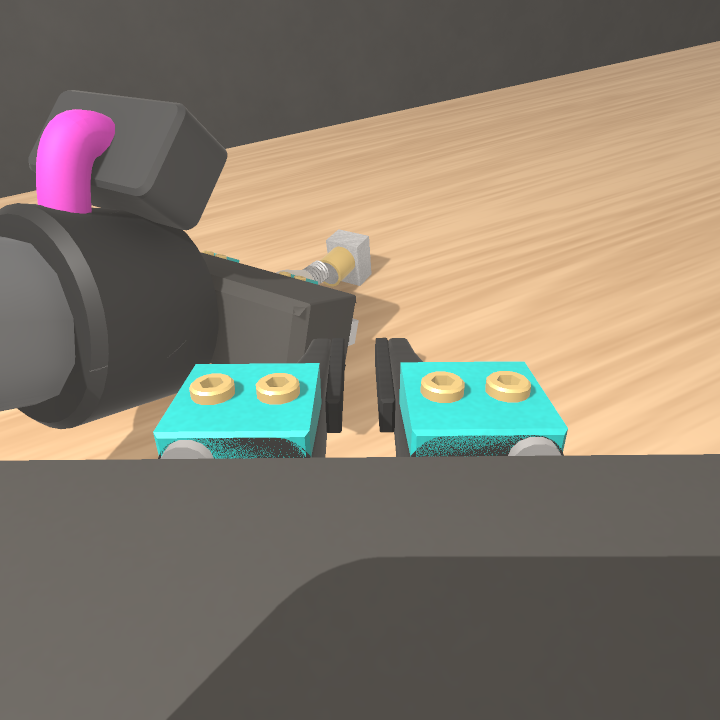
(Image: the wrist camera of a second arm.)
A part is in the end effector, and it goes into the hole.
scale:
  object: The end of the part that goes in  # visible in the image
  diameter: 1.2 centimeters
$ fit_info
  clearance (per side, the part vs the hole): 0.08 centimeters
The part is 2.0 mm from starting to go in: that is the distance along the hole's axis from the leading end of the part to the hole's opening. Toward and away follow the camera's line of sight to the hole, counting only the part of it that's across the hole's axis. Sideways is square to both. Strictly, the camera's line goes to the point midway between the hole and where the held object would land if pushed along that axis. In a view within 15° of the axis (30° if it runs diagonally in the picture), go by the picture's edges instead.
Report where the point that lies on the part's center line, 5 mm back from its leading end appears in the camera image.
[315, 274]

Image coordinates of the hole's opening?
[327, 273]

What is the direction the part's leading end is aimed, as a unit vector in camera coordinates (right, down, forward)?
[0.61, -0.56, 0.55]

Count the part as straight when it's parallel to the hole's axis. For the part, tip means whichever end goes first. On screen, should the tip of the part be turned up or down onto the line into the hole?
up

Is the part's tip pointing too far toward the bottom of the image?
Yes

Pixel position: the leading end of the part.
[321, 269]

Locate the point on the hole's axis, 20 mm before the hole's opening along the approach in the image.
[307, 292]

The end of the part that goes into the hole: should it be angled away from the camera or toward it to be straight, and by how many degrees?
Away from the camera, 6°

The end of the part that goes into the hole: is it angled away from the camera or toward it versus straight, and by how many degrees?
Toward the camera, 6°

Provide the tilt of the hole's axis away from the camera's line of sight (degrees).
47°

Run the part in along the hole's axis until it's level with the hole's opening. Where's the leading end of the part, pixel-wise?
[323, 268]
